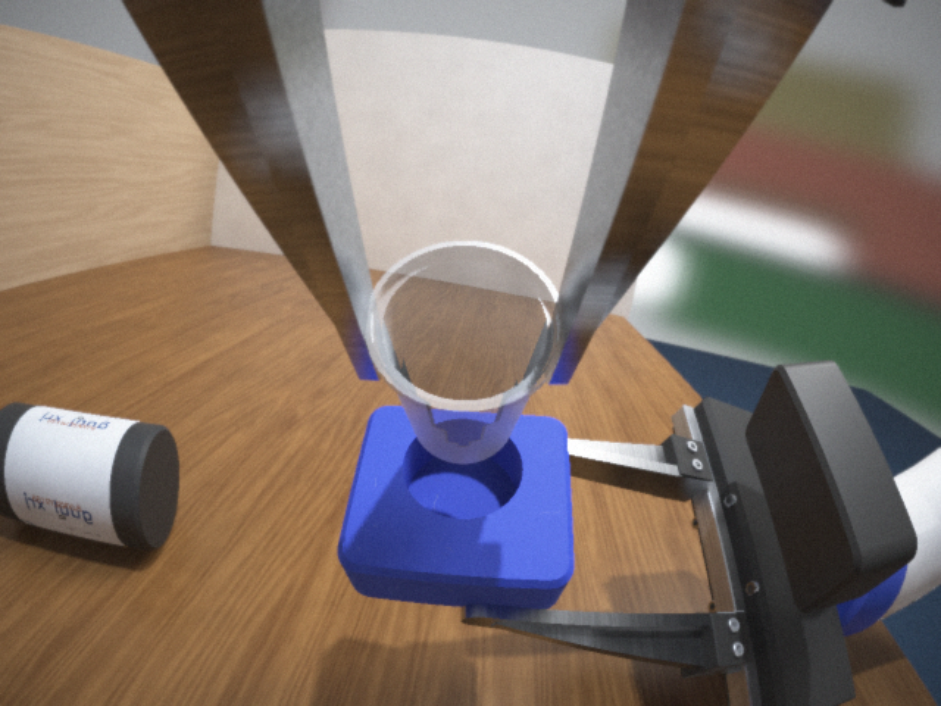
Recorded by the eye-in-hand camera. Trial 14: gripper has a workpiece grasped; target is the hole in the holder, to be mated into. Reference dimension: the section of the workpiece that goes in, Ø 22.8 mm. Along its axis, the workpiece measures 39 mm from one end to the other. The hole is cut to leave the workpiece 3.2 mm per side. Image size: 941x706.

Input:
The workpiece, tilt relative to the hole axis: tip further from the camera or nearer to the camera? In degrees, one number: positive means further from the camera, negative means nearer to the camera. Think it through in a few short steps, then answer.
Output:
If it were straight, the workpiece would be seen about 39° from end-on
It's seen about 22° from end-on
Its tail end leans 39 - 22 = 17° nearer to the camera, so its tip points further from the camera
=> 17
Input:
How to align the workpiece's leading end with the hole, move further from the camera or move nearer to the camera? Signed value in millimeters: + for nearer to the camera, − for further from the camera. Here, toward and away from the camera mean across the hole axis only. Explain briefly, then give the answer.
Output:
Tip at (463, 413), hole at (462, 465)
Gap along the axis ≈ 16.9 mm
Pushed straight in, it lands at (462, 457)
Its miss has a component of 8.5 px further from the camera
Scale that way ≈ 3.4 px/mm
Offset = 8.5 / 3.4 = 2.5 mm
=> 2.5
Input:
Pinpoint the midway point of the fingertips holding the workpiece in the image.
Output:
(464, 368)
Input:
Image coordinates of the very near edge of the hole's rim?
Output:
(461, 519)
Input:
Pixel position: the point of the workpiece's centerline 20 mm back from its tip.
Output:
(464, 372)
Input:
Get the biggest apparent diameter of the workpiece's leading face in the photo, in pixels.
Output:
103
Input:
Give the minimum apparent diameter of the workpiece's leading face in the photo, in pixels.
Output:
95
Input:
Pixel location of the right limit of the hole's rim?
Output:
(522, 466)
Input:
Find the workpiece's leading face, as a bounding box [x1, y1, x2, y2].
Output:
[411, 367, 514, 463]
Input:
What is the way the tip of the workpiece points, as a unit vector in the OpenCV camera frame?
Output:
[-0.01, 0.48, 0.88]
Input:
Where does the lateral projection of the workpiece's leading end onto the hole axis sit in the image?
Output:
(464, 422)
